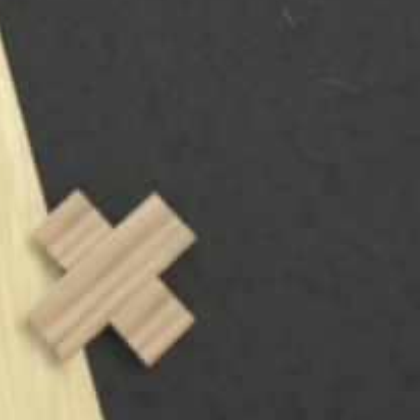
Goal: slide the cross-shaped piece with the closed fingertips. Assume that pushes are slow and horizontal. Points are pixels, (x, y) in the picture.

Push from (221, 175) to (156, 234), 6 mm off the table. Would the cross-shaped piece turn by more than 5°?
No.
